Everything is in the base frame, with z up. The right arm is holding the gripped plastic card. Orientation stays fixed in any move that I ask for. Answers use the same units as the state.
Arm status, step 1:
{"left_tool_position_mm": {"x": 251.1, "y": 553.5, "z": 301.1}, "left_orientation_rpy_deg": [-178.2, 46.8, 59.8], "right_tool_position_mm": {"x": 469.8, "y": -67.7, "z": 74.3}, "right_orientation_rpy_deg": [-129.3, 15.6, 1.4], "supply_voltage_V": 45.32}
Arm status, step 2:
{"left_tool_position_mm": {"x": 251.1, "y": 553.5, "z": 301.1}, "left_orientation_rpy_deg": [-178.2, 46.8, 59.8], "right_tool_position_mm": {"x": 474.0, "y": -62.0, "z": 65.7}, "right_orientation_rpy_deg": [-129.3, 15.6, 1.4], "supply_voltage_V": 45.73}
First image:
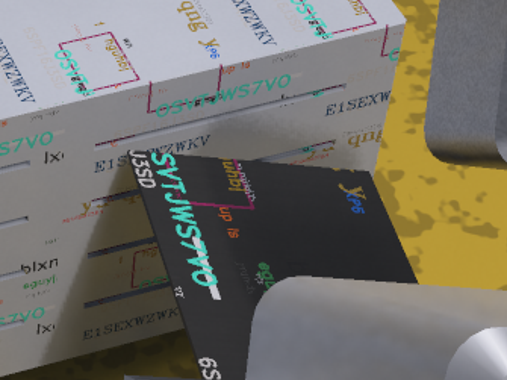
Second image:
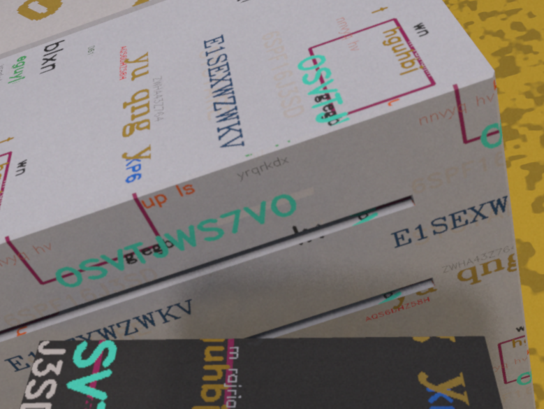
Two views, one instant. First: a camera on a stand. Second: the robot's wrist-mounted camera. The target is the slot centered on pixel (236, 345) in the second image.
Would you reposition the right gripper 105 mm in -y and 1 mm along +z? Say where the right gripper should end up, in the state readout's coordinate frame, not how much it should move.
{"x": 474.0, "y": -167.0, "z": 66.7}
